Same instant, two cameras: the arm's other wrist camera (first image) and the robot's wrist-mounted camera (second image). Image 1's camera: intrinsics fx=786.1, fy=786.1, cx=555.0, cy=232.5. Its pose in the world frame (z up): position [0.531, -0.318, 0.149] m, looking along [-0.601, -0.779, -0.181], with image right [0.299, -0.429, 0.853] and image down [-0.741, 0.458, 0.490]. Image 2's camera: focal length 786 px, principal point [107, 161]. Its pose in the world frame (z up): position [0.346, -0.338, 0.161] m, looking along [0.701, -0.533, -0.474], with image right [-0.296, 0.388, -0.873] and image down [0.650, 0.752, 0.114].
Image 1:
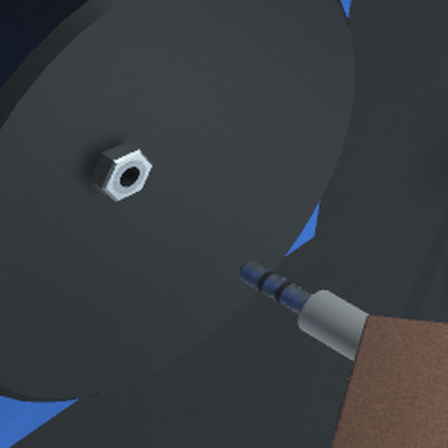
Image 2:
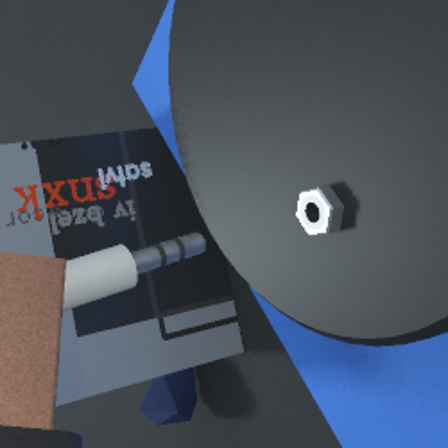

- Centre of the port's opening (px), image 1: [129, 176]
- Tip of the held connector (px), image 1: [245, 269]
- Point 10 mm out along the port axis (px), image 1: [176, 206]
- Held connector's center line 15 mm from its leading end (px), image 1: [320, 313]
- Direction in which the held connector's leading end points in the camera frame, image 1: [-0.86, -0.43, 0.29]
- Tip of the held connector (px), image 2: [201, 241]
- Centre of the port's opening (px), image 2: [312, 212]
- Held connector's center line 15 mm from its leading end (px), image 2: [120, 267]
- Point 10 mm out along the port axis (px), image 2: [269, 220]
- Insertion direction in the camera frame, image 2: [0.87, -0.11, 0.47]
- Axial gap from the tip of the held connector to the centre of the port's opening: 26 mm
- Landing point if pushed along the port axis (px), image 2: [322, 217]
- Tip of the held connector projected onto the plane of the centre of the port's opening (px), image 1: [118, 188]
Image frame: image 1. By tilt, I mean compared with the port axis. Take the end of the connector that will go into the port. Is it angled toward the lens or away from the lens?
Away from the lens
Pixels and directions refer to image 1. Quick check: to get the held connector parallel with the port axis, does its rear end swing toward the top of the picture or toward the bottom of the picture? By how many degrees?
2° down
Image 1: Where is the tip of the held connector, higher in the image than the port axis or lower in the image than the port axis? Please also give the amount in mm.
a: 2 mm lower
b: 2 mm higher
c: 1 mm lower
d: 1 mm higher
a
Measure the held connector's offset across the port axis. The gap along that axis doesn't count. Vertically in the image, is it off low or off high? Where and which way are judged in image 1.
Low
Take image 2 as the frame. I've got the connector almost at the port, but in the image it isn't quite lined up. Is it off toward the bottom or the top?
bottom
